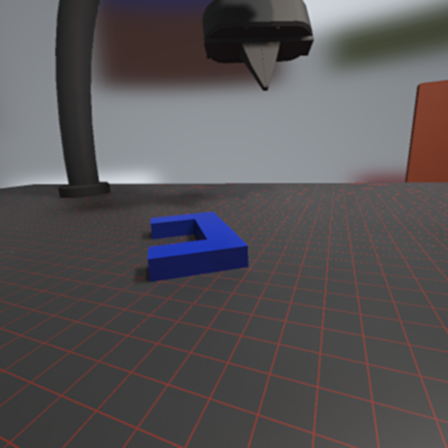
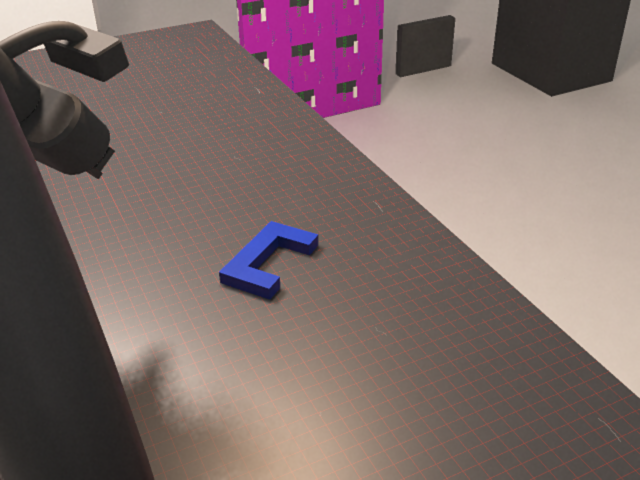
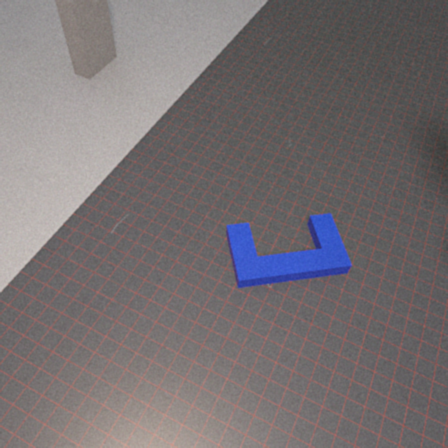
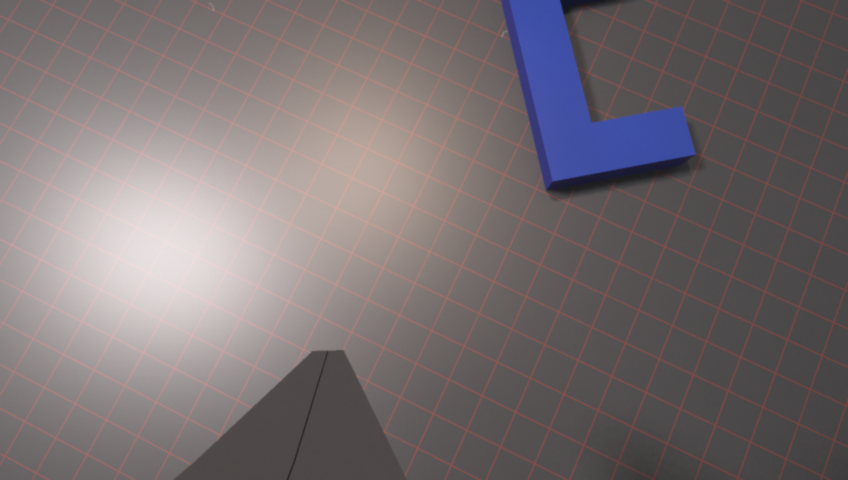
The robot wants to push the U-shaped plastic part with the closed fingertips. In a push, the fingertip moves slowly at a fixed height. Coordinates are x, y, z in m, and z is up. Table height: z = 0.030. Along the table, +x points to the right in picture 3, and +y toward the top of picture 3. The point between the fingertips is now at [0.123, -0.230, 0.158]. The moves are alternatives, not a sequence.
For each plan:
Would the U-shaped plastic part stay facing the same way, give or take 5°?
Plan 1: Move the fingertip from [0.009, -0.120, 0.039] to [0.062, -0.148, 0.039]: No.
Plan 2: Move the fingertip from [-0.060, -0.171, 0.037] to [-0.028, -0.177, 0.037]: No.
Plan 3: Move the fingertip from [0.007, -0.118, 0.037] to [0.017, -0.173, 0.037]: No.
